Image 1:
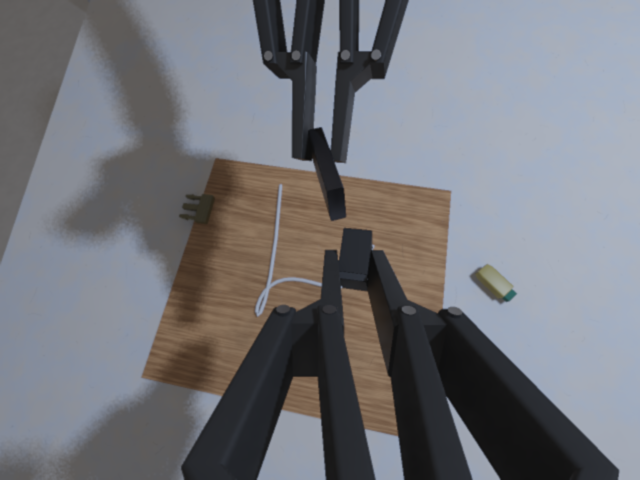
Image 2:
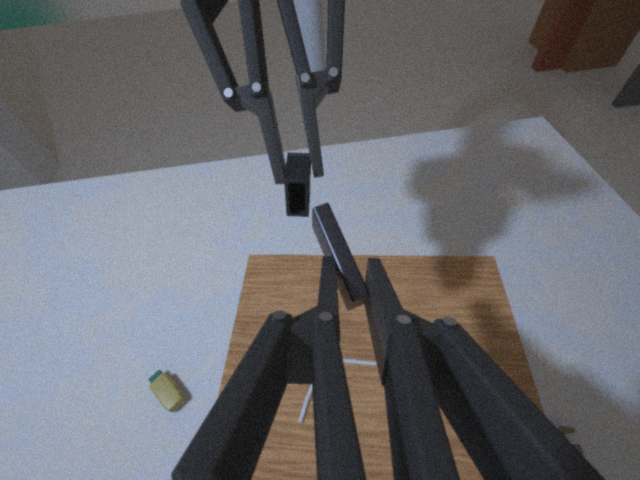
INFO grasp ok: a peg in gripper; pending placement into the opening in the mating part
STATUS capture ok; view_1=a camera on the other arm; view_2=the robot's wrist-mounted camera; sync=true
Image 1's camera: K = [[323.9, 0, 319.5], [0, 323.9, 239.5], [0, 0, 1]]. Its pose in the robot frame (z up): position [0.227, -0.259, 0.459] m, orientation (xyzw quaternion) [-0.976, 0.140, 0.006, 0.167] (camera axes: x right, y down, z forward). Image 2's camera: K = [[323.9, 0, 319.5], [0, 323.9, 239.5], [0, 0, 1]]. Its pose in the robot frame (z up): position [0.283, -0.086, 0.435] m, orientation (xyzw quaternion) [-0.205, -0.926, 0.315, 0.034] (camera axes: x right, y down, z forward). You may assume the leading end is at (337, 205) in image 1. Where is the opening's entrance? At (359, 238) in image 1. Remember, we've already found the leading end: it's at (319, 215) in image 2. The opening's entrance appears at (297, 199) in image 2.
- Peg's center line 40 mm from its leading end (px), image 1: (320, 154)
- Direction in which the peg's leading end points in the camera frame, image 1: [0.21, 0.79, -0.58]
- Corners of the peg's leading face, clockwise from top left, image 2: (312, 207), (329, 201), (326, 222), (311, 227)
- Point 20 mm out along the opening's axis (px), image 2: (294, 226)
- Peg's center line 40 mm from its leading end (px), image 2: (350, 286)
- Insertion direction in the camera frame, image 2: [0.02, -0.78, 0.63]
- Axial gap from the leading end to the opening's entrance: 15.0 mm
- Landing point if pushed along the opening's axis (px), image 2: (320, 195)
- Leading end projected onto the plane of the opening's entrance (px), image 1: (332, 233)
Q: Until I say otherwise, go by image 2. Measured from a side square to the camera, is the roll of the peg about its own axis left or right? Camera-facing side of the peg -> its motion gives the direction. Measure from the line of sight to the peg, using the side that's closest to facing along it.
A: Right
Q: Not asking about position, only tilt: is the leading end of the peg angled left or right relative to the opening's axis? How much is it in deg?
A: Left, 24.2 deg
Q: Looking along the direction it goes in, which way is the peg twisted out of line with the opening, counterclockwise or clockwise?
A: It's twisted 3.1° counterclockwise out of line.
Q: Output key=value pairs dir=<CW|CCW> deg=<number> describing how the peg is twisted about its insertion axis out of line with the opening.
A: dir=CCW deg=3.1
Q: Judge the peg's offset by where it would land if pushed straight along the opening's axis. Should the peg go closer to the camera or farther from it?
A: Farther
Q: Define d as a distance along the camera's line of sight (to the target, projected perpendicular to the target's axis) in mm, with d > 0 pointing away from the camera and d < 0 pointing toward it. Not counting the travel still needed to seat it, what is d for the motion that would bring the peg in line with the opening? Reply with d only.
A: 4.3
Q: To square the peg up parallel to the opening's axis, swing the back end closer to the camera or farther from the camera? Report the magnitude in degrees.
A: Closer, 16.2 deg
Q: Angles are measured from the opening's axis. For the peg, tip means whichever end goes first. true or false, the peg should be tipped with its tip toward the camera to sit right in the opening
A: false
